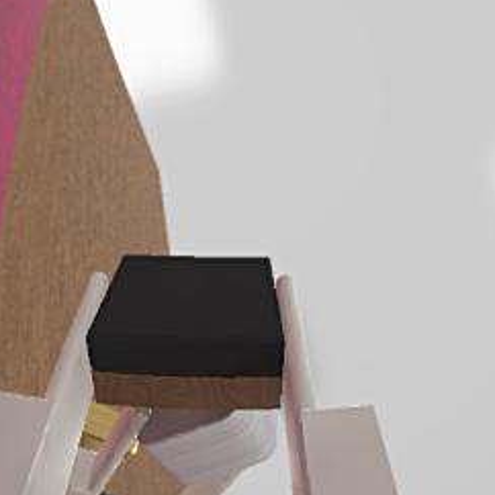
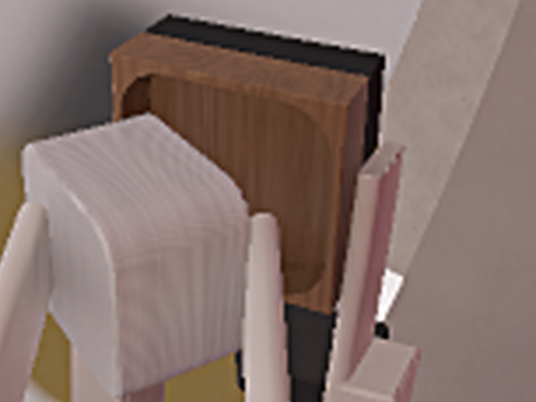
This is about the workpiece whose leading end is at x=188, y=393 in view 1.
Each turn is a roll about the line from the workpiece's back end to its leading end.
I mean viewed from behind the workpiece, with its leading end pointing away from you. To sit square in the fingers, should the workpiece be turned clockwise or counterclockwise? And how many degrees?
clockwise, 2 degrees

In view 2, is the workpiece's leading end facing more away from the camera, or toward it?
away

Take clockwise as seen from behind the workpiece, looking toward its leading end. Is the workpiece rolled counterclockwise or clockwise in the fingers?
counterclockwise

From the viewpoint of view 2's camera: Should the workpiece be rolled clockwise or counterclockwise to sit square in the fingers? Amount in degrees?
clockwise, 2 degrees
